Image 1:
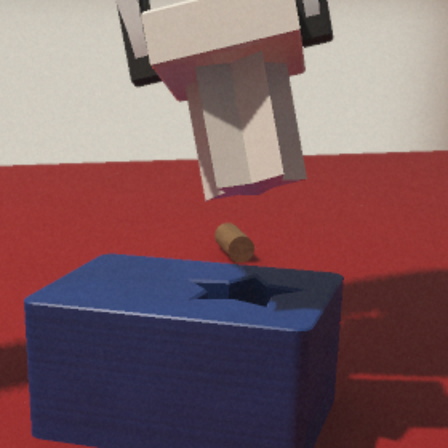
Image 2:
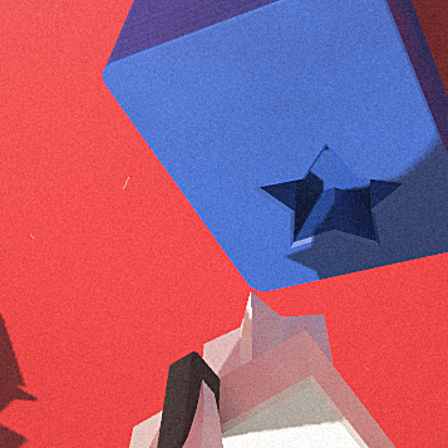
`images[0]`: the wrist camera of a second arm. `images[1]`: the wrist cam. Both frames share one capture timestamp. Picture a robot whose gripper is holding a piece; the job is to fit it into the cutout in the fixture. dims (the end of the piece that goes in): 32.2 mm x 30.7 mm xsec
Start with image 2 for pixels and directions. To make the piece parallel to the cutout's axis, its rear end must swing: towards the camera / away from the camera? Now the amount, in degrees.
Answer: Away, 21°
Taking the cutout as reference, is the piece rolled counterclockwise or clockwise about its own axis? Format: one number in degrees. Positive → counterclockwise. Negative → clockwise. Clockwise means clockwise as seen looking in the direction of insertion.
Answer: 9
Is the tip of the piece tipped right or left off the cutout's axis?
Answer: Left
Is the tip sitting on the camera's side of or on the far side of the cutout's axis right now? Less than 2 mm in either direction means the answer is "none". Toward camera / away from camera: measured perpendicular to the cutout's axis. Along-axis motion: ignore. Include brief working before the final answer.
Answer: Image 2: tip at [268, 345], cutout at [331, 204]
Image 1: tip at [254, 187], cutout at [241, 289]
Let g be the gap along the axis, d the offset away from image 2's camera, and s the offset to the right in image 2
s ≈ -14.8 mm
In image 2 it looks 37.3 mm out along the axis: 0.71 g + 0.7 d + 0.03 s = 37.3
In image 1 it looks 31.0 mm out along the axis: 0.97 g - 0.16 d + 0.2 s = 31.0
Solving: g = 37.6 mm, d = 15.8 mm
So: Far side
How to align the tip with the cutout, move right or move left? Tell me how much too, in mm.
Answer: Right, 14.8 mm
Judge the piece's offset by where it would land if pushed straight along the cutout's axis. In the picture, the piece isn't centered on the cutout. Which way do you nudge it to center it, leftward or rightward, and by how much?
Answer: Rightward, 14.8 mm
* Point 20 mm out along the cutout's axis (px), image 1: [243, 231]
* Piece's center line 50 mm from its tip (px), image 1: [225, 23]
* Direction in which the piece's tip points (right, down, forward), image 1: [0.18, 0.98, 0.06]
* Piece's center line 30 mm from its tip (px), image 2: [273, 426]
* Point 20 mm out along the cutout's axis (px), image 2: [330, 258]
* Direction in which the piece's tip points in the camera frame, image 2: [0.00, -0.34, 0.94]
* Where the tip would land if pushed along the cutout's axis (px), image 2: [278, 237]
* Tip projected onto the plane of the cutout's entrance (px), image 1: [249, 306]
